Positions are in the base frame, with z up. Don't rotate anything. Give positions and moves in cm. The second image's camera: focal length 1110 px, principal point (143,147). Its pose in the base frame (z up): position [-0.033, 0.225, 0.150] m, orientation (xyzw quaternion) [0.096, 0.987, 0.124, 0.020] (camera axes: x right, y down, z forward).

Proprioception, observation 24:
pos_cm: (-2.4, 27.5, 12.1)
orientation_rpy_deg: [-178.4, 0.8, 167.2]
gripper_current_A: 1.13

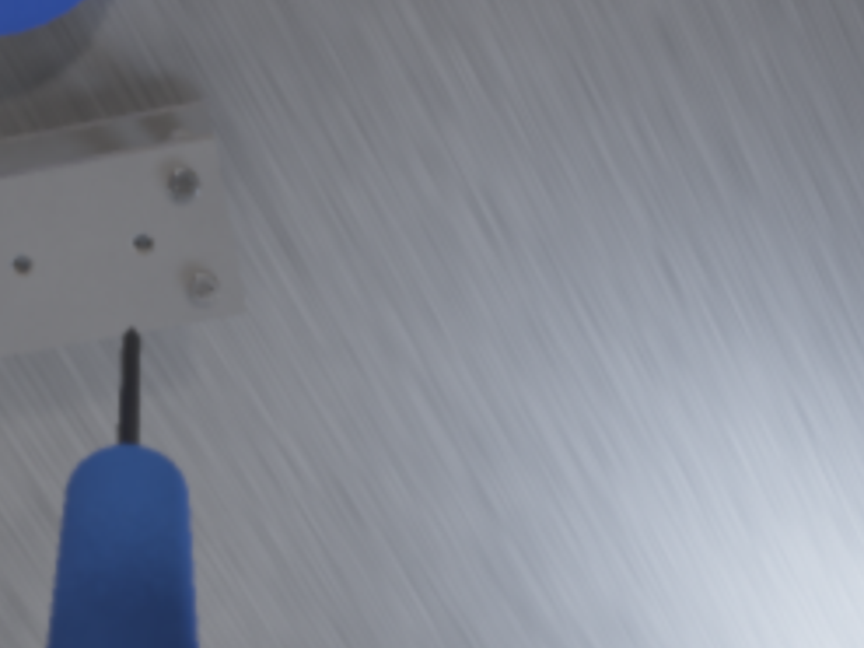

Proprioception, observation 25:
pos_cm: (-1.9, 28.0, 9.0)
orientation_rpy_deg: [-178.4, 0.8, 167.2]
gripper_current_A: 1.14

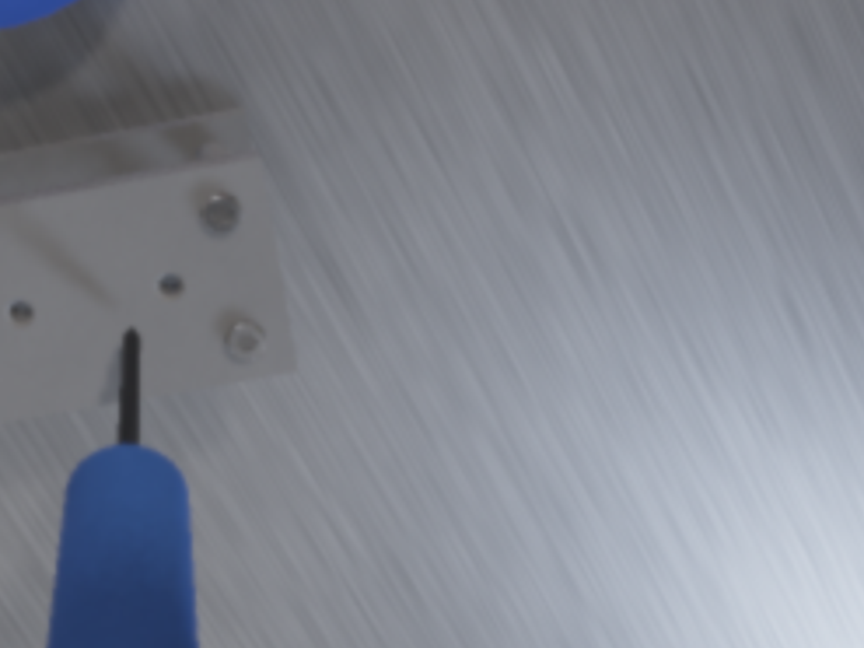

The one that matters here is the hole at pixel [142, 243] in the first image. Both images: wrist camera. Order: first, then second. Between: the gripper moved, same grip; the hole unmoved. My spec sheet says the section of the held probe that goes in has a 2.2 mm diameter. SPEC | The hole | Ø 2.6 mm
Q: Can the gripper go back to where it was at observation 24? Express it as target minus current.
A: (-0.5, -0.5, 3.1)

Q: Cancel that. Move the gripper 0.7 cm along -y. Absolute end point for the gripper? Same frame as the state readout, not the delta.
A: (-1.9, 27.3, 9.0)

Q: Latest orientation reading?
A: [-178.4, 0.8, 167.2]
